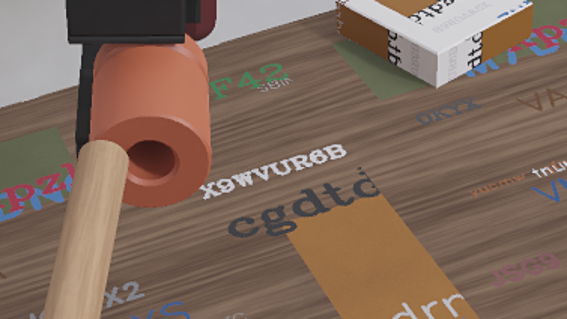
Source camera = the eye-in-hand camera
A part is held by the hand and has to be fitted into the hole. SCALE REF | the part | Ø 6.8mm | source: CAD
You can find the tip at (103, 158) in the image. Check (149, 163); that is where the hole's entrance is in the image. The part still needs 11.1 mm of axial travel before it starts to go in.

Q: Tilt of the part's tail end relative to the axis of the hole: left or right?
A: left
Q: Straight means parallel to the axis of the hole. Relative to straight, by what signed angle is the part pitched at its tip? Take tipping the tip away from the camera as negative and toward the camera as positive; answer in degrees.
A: +4.3°
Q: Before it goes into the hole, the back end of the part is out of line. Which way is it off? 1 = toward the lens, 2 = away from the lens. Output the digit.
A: 2
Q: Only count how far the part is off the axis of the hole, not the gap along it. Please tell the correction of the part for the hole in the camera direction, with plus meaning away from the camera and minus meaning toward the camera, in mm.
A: +9.8 mm
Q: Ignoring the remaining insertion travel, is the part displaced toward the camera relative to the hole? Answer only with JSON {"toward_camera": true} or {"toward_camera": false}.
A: {"toward_camera": true}
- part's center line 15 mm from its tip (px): (86, 241)
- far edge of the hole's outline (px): (149, 182)
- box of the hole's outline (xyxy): [124, 143, 175, 182]
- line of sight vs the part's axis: 44.6°
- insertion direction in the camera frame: [0.00, -0.73, 0.68]
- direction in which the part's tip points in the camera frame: [0.11, -0.78, 0.62]
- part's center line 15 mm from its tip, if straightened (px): (100, 235)
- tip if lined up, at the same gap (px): (149, 214)
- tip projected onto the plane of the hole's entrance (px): (106, 107)
